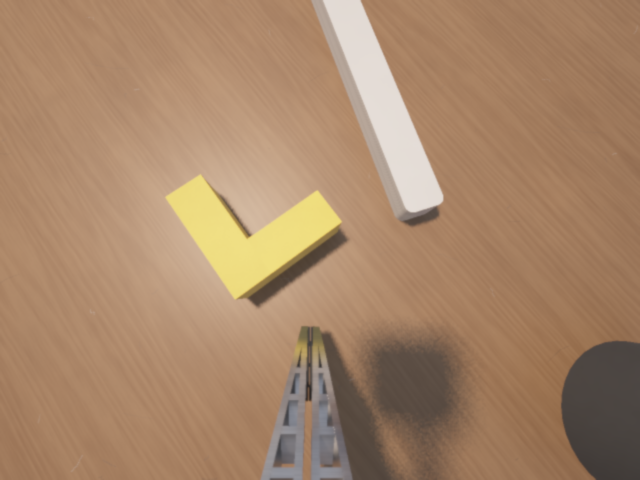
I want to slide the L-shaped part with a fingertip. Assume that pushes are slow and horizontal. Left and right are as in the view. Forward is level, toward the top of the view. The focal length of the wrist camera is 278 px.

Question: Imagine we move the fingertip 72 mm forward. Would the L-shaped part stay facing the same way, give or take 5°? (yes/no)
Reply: no
